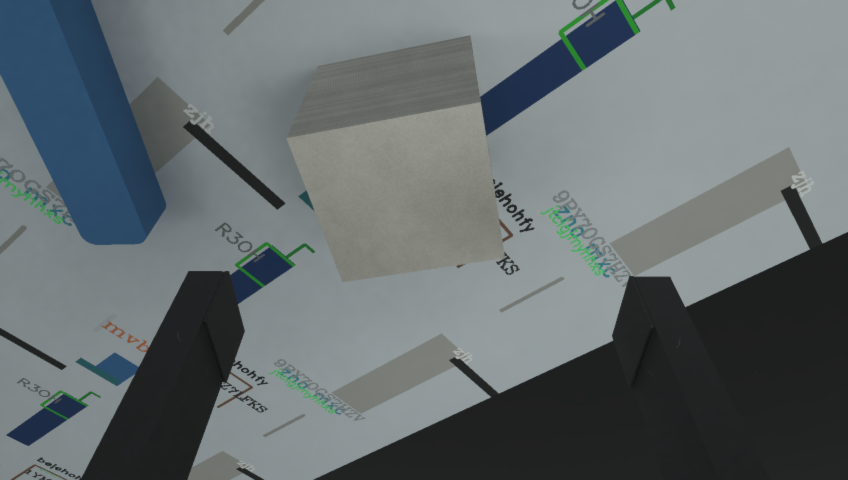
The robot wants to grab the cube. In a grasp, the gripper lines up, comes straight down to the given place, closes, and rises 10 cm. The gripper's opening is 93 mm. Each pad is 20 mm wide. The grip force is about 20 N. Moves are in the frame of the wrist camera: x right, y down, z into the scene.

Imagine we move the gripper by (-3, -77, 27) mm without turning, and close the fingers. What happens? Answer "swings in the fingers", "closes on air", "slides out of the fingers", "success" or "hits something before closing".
closes on air

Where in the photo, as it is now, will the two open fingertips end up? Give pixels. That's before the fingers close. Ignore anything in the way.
(257, 27) and (578, 30)

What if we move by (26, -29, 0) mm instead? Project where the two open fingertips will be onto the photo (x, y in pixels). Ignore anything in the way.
(342, 184) and (725, 188)

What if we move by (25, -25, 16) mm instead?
(350, 202) and (694, 206)
